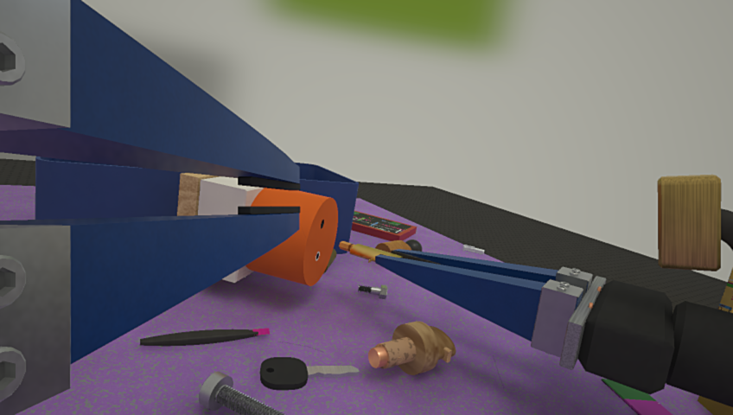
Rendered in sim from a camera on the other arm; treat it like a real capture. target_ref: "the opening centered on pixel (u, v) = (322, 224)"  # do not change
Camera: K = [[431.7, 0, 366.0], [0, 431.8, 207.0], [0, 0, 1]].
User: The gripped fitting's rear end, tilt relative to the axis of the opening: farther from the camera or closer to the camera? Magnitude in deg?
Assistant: 20° closer
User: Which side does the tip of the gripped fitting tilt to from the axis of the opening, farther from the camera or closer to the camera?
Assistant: farther
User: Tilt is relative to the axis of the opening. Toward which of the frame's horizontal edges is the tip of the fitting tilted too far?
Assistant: Toward the top edge
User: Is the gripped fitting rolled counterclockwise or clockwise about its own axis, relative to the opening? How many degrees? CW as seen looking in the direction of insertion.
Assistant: Can't tell exactly from this view: somewhere between 34° clockwise and 22° counterclockwise. I'd look again from closer, or from another side.
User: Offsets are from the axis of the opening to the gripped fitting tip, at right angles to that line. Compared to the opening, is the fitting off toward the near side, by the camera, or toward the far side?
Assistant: Toward the far side, 31.8 mm.
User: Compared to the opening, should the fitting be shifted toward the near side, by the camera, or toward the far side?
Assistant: Toward the near side, 31.8 mm.
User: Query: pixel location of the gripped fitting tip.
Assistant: x=341, y=244
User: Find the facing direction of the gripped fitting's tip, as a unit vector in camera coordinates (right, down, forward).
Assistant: [-0.82, -0.19, 0.54]
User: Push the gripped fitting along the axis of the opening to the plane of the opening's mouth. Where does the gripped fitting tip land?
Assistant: x=331, y=242
